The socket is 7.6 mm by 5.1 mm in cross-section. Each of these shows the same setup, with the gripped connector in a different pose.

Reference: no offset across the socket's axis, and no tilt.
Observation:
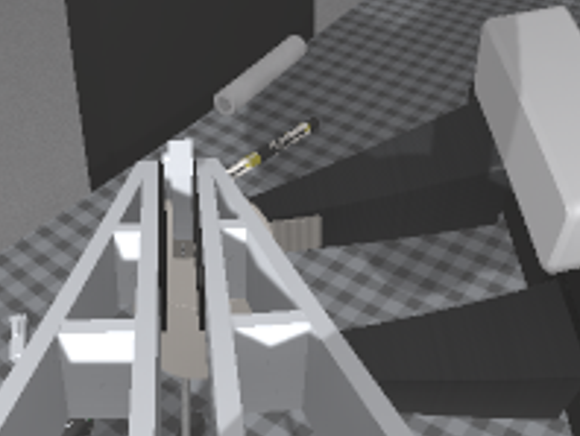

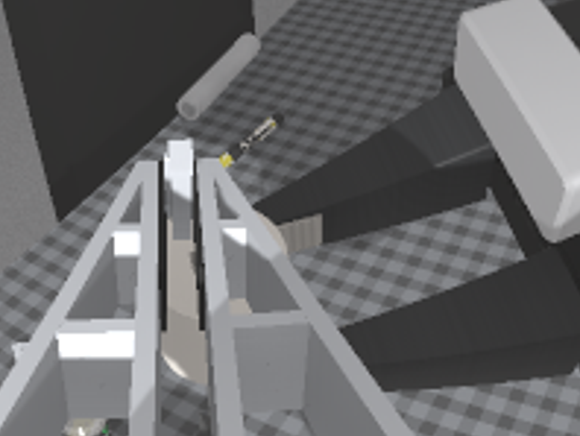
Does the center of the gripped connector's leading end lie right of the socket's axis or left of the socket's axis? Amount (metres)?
0.0041 m left
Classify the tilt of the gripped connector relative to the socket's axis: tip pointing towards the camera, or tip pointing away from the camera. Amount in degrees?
0°
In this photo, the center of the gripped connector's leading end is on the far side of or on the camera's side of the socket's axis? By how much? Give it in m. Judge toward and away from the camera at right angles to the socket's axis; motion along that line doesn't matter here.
0.0005 m to the camera's side
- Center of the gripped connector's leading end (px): [181, 228]
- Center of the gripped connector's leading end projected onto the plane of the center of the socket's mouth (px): [185, 265]
